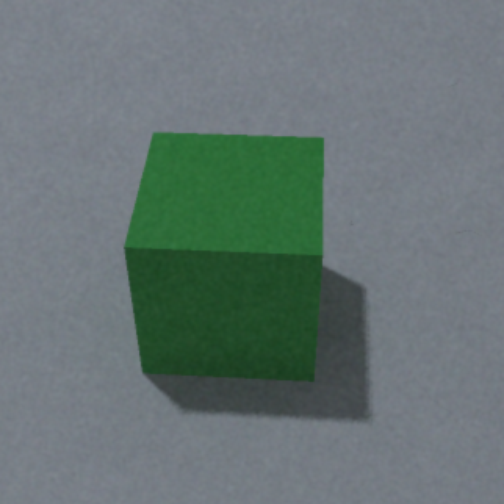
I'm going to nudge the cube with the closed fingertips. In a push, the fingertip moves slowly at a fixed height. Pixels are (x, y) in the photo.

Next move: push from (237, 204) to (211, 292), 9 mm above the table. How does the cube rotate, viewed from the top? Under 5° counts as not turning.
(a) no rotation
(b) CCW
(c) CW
b
